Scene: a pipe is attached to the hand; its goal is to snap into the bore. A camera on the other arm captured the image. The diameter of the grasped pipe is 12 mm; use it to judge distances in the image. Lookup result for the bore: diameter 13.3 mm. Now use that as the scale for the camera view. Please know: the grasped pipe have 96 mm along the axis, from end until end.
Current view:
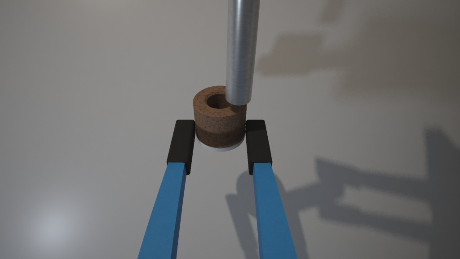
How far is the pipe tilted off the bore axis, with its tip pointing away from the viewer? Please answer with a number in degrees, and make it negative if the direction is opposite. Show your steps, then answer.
Tip at [238, 97]
30 mm back along its center line: [242, 37]
If it were straight, that would be at [240, 36]
The difference has a component of 0.8 px toward the viewer
At about 0.89 px/mm, that's 0.8 / 0.89 = 0.9 mm
Its tail end leans asin(0.9 / 30) = 2° that way, so its tip points away from the viewer
=> 2
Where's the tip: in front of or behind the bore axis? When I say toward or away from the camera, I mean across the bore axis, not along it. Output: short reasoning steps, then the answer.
Tip at [238, 97], bore at [219, 99]
Gap along the axis ≈ 6.0 mm
Pushed straight in, it lands at [238, 107]
Its miss has a component of 8.3 px toward the viewer
Scale that way ≈ 1.2 px/mm
Offset = 8.3 / 1.2 = 6.9 mm
=> In front
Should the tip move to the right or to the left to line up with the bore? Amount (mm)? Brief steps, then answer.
Tip at [238, 97], bore at [219, 99]
Gap along the axis ≈ 6.0 mm
Pushed straight in, it lands at [238, 107]
Its miss has a component of 18.2 px to the right
Scale that way ≈ 2.06 px/mm
Offset = 18.2 / 2.06 = 8.8 mm
=> 8.8 mm left
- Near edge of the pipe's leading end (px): [238, 105]
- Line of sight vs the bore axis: 55°
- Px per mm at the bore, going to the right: 2.0
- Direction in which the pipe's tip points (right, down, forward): [-0.02, 0.73, 0.69]
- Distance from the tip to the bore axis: 11.2 mm
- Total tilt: 2°
